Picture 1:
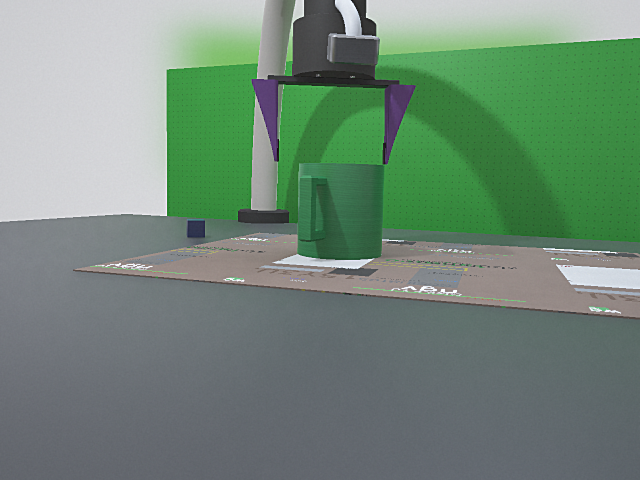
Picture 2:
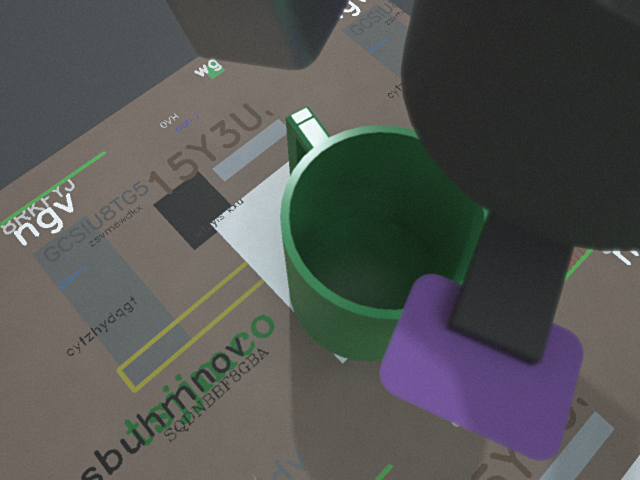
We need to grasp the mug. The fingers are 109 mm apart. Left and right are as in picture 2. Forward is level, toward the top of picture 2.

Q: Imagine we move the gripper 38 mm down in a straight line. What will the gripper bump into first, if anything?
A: Nothing
